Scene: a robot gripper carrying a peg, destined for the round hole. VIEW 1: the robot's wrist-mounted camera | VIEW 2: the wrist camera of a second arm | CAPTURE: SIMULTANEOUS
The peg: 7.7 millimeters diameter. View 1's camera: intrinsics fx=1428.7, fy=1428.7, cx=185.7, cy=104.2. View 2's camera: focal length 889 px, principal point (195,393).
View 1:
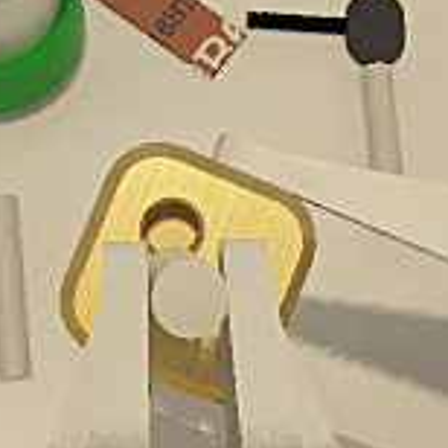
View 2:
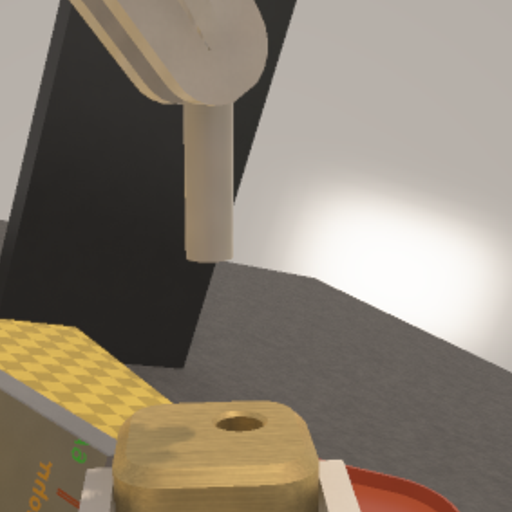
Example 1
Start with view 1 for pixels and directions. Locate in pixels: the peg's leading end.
(174,275)

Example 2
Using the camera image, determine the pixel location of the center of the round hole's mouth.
(172,230)

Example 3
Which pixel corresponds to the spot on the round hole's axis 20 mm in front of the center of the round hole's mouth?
(174,234)

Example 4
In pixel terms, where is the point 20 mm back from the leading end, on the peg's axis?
(180,284)

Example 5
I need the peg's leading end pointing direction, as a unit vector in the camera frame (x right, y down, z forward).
[-0.04, 0.07, 1.00]

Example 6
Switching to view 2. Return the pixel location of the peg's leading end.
(209,257)

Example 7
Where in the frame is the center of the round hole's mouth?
(239,420)

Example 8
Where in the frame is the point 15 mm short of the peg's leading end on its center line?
(208,163)

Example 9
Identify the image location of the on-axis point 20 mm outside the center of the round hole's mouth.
(237,310)

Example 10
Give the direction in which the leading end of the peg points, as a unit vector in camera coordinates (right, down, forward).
[0.01, 0.94, 0.35]

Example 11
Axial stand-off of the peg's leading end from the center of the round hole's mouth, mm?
29.6 mm

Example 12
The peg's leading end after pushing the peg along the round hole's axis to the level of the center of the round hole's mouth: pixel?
(214,425)

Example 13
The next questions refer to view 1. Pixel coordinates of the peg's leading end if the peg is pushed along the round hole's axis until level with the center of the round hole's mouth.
(171,263)

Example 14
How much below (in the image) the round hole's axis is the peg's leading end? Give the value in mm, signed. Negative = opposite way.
4.9

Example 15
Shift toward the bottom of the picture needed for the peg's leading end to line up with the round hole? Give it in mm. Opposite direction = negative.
-4.9

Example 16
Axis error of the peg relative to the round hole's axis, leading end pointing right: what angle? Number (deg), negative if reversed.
-1

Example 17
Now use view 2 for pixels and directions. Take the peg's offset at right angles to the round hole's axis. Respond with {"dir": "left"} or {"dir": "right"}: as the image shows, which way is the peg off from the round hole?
{"dir": "left"}
